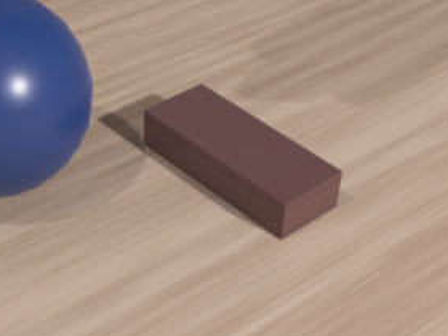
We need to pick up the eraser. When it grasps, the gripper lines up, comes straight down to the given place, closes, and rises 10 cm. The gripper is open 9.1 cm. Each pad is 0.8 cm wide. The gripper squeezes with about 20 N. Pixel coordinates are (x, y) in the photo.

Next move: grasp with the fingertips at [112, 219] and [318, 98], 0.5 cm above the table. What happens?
It's held firmly, and lifts cleanly.
